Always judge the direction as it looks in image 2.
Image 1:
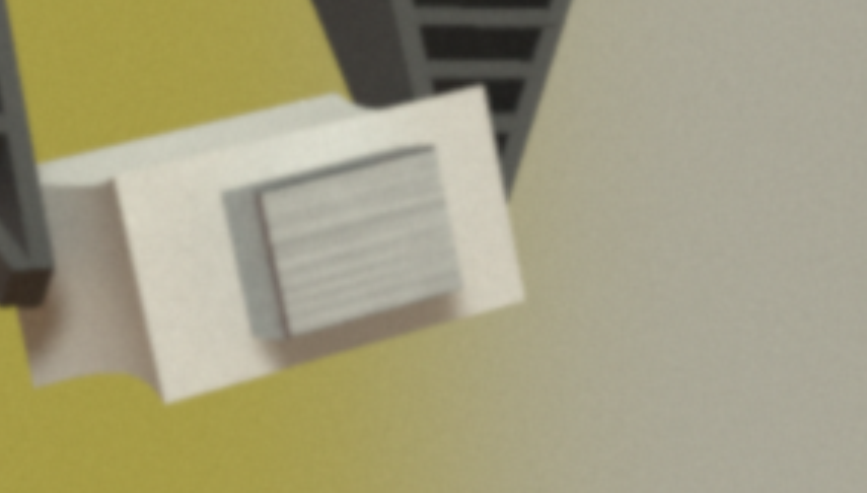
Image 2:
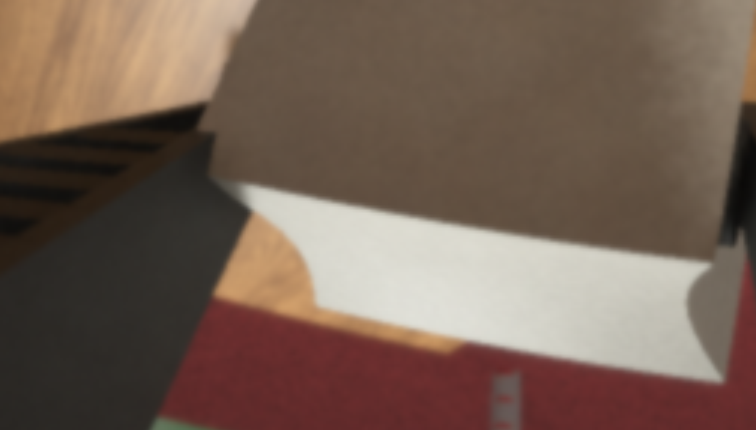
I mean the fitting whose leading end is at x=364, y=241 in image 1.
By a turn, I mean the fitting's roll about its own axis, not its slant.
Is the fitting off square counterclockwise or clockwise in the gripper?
Clockwise

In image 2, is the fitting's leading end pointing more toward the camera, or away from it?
Away

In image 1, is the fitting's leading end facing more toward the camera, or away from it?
Toward
